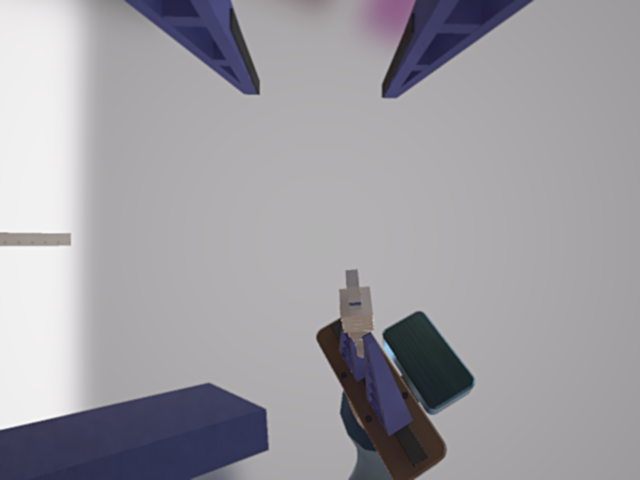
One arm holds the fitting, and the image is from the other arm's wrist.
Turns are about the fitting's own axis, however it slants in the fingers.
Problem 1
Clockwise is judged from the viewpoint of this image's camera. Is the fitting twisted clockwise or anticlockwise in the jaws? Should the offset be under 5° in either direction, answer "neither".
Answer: clockwise
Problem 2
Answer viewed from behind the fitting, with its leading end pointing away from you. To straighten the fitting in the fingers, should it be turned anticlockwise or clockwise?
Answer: clockwise
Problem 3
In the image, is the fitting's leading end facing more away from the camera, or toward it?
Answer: toward
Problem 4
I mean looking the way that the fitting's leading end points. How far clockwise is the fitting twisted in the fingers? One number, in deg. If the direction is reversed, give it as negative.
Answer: -27
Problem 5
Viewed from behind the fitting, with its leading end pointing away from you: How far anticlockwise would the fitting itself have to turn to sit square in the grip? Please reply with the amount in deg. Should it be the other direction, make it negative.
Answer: -27
